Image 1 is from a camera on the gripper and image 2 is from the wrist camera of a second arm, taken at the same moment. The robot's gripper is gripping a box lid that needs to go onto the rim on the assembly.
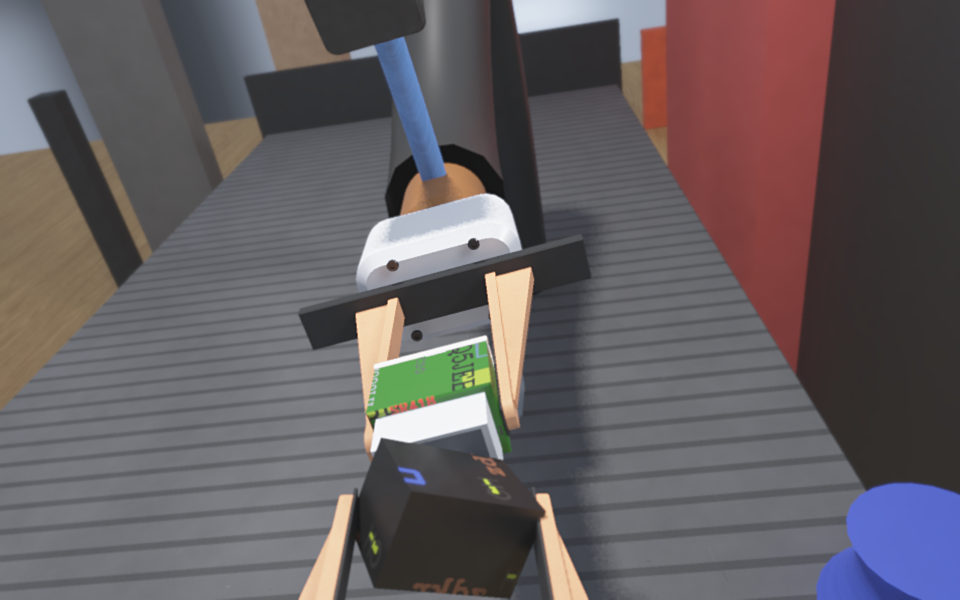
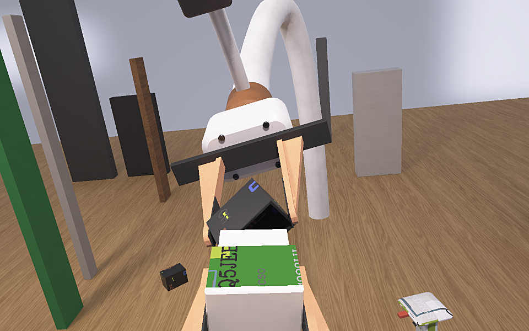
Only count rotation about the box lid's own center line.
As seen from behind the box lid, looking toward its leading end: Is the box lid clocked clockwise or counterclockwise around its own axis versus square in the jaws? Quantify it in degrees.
clockwise, 21 degrees

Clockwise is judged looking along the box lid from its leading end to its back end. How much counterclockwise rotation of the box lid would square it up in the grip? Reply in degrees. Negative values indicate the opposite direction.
-21
